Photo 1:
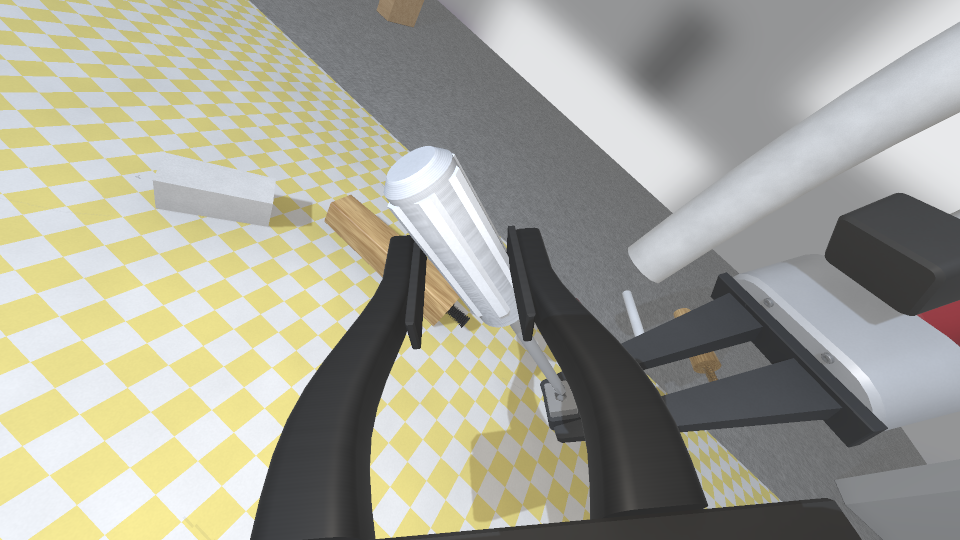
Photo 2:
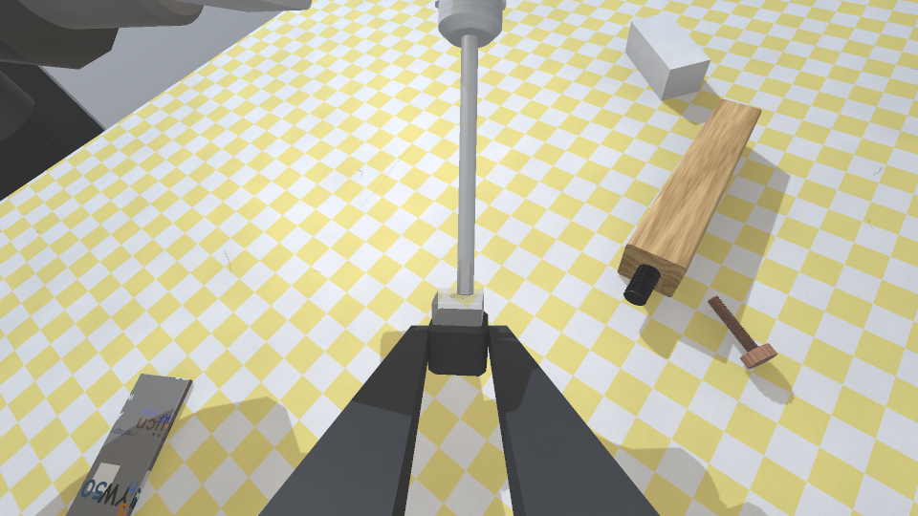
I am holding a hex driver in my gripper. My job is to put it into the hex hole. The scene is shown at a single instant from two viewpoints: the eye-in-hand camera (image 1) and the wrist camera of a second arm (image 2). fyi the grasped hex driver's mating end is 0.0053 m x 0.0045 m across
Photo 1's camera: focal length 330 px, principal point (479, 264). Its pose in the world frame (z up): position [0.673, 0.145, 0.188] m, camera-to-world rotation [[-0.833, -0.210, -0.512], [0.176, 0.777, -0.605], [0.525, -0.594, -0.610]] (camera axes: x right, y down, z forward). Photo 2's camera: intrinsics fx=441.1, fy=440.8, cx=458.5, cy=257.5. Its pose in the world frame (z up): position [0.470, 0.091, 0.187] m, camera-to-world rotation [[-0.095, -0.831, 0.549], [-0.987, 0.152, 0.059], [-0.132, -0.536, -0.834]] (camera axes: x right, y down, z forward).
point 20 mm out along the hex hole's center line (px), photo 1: (558, 377)
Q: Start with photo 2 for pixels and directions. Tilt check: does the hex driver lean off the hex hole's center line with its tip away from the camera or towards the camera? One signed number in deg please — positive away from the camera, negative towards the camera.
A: -13
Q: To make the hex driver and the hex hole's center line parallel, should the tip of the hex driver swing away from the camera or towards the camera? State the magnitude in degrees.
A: away, 13 degrees
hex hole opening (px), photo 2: (458, 295)
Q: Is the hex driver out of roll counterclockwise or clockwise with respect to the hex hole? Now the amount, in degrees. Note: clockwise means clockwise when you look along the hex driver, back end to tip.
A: 0 degrees
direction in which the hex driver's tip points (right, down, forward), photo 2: [-0.02, 1.00, 0.03]
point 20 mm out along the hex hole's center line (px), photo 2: (458, 232)
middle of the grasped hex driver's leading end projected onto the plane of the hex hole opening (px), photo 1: (561, 391)
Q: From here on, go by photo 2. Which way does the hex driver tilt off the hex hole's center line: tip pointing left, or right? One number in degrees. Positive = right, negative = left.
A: -1
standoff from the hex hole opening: 1 mm
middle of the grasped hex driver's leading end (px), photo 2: (465, 294)
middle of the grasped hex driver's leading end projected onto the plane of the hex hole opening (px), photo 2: (465, 296)
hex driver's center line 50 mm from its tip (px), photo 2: (468, 133)
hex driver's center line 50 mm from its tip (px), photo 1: (531, 345)
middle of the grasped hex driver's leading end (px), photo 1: (561, 390)
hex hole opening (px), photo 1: (560, 395)
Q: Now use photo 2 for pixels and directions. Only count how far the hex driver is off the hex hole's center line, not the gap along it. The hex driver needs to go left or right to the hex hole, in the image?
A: Left
